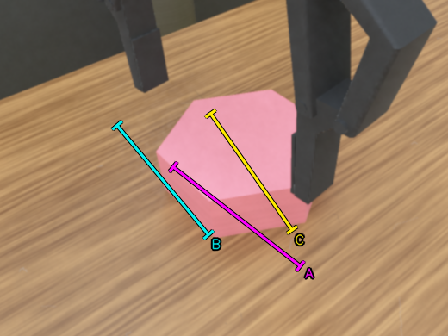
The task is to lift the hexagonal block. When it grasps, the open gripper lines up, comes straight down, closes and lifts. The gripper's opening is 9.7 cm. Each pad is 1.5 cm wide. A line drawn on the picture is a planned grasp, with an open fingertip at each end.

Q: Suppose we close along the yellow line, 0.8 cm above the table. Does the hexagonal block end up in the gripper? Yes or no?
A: Yes
